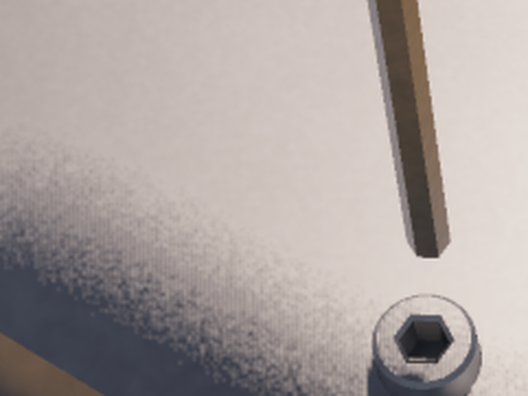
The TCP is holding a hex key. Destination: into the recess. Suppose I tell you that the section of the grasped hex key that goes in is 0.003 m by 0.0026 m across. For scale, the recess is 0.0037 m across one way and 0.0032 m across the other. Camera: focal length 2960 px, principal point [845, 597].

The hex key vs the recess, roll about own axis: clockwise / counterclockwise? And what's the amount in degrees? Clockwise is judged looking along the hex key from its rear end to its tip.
2° counterclockwise
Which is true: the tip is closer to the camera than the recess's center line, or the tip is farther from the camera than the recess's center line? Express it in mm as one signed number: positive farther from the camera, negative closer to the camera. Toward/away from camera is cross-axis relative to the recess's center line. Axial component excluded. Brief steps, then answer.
Tip at [428, 242], recess at [423, 338]
Gap along the axis ≈ 11.6 mm
Pushed straight in, it lands at [447, 317]
Its miss has a component of 15.5 px farther from the camera
Scale that way ≈ 12.5 px/mm
Offset = 15.5 / 12.5 = 1.2 mm
=> 1.2
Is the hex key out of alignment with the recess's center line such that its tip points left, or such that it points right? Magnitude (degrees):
3° left
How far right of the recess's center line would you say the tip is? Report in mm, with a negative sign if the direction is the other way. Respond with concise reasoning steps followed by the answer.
Tip at [428, 242], recess at [423, 338]
Gap along the axis ≈ 11.6 mm
Pushed straight in, it lands at [447, 317]
Its miss has a component of 28.0 px right
Scale that way ≈ 13.99 px/mm
Offset = 28.0 / 13.99 = 2.0 mm
=> 2.0
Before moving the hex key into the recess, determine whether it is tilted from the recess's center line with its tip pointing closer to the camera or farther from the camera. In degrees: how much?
4° closer
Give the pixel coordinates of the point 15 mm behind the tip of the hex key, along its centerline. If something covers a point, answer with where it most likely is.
[409, 116]
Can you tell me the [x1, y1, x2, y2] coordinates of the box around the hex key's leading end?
[407, 226, 449, 259]
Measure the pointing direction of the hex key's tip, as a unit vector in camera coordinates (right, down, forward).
[-0.05, 0.43, 0.90]
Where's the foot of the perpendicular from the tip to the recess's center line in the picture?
[404, 265]
